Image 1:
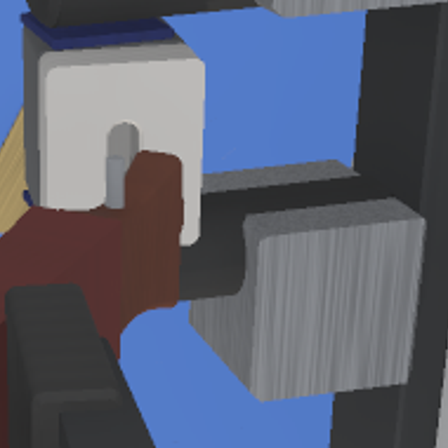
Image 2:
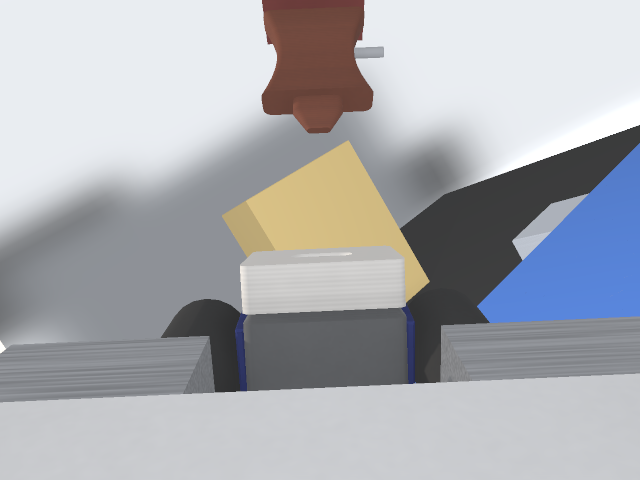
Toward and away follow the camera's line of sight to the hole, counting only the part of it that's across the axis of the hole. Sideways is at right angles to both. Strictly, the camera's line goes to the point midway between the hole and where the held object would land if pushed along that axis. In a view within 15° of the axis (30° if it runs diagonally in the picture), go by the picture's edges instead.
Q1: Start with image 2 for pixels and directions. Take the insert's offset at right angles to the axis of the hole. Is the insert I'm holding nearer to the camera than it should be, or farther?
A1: It's nearer than it should be.

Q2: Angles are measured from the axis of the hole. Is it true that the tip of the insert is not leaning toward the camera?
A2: No

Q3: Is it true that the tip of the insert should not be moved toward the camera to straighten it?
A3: Yes

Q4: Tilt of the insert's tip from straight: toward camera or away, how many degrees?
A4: Toward, 35°
